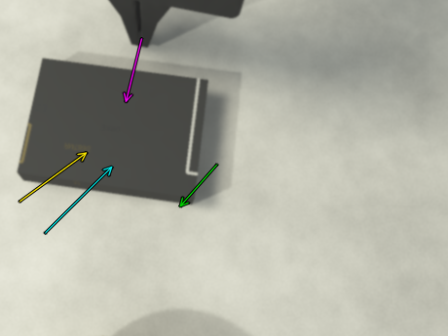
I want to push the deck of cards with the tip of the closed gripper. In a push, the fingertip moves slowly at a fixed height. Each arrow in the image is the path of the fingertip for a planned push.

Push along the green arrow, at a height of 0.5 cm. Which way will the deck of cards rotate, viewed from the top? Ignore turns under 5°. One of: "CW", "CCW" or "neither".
CW
